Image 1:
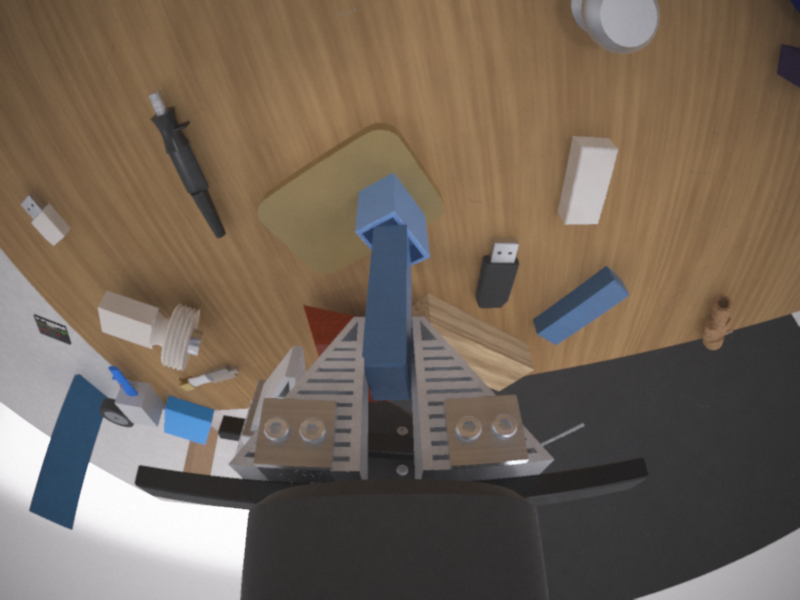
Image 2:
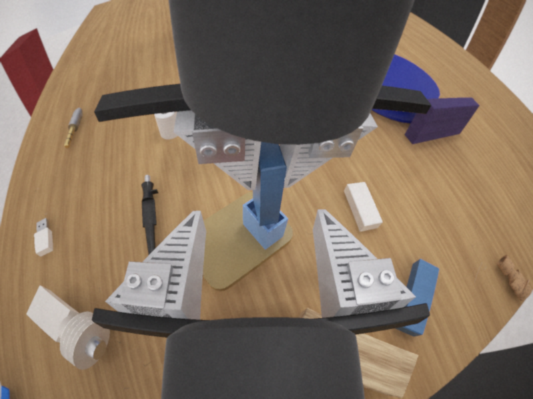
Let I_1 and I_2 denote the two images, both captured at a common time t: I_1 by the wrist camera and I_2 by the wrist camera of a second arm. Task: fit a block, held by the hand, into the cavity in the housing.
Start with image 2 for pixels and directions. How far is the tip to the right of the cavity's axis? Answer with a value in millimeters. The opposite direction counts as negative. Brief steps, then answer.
Tip at (265, 210), cavity at (265, 211)
Gap along the axis ≈ 0.5 mm
Pushed straight in, it lands at (265, 211)
Its miss has a component of 0.3 px left
Scale that way ≈ 1.62 px/mm
Offset = 0.3 / 1.62 = 0.2 mm
Answer: -0.2
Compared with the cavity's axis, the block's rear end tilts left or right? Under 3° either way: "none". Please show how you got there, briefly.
Tip at (265, 210)
50 mm back along its center line: (268, 159)
If it were straight, that would be at (271, 157)
The difference has a component of 3.4 px left
At about 2.17 px/mm, that's 3.4 / 2.17 = 1.6 mm
Its rear end leans asin(1.6 / 50) = 2° that way, so its tip points right
Answer: none
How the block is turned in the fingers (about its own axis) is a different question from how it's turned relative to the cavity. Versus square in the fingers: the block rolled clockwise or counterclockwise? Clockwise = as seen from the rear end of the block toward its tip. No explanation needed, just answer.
Counterclockwise
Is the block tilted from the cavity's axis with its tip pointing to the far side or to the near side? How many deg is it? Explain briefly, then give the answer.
Tip at (265, 210)
50 mm back along its center line: (268, 159)
If it were straight, that would be at (271, 157)
The difference has a component of 2.6 px to the near side
At about 1.62 px/mm, that's 2.6 / 1.62 = 1.6 mm
Its rear end leans asin(1.6 / 50) = 2° that way, so its tip points to the far side
Answer: Far side, 2°
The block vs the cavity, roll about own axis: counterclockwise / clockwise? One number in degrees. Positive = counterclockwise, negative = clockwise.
-26
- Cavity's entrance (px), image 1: (393, 245)
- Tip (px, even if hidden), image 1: (393, 245)
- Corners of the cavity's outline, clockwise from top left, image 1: (361, 233), (393, 217), (424, 256), (394, 270)
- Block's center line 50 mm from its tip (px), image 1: (388, 365)
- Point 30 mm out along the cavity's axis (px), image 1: (394, 308)
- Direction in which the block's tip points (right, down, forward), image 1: [0.01, -0.75, 0.66]
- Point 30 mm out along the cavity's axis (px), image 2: (268, 183)
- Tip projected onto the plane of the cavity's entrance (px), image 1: (393, 245)
